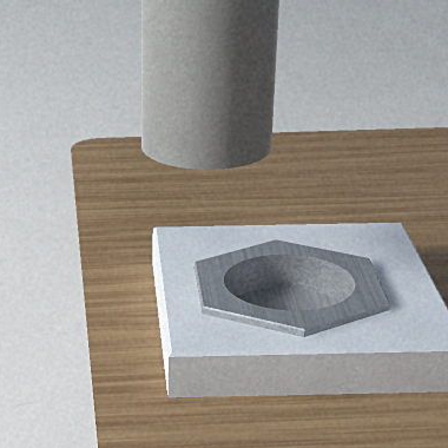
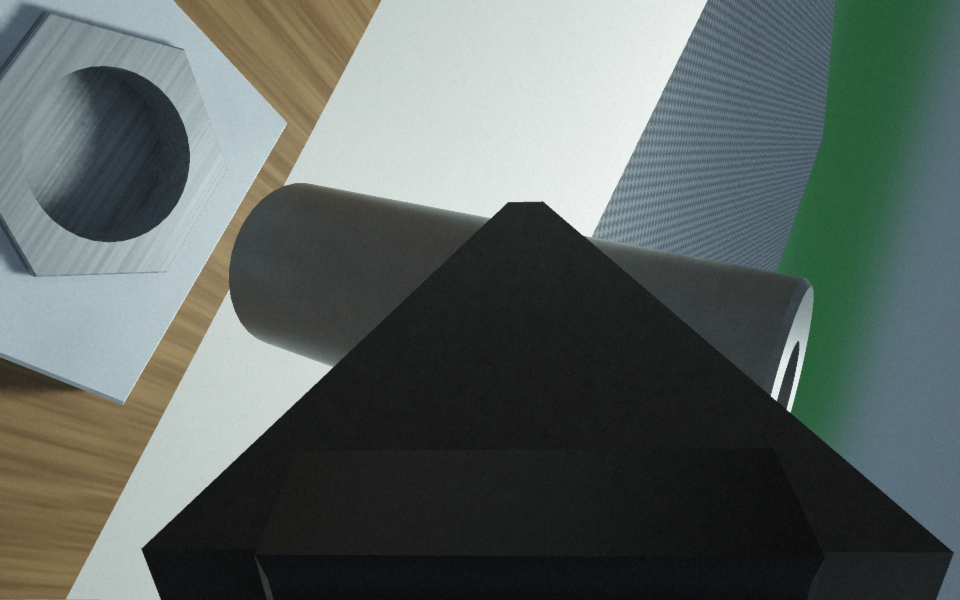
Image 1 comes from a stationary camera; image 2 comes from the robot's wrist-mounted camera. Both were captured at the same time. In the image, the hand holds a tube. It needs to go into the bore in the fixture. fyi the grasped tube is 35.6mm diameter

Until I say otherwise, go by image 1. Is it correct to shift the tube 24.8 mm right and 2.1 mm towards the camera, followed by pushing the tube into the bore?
Yes. It's already straight, so go ahead.
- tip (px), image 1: (206, 146)
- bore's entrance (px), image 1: (289, 281)
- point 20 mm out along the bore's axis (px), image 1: (293, 215)
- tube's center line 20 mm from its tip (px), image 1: (208, 74)
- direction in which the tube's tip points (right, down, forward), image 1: [0.01, 0.85, 0.52]
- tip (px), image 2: (296, 265)
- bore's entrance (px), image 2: (114, 156)
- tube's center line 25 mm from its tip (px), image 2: (386, 289)
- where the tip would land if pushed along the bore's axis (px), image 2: (182, 234)
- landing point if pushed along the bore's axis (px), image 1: (202, 275)
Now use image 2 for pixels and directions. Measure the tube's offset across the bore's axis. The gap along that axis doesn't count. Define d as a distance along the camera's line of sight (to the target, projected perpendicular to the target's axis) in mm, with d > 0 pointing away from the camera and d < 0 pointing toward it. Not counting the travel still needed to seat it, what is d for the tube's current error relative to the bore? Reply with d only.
20.9
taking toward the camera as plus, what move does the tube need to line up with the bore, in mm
+20.9 mm
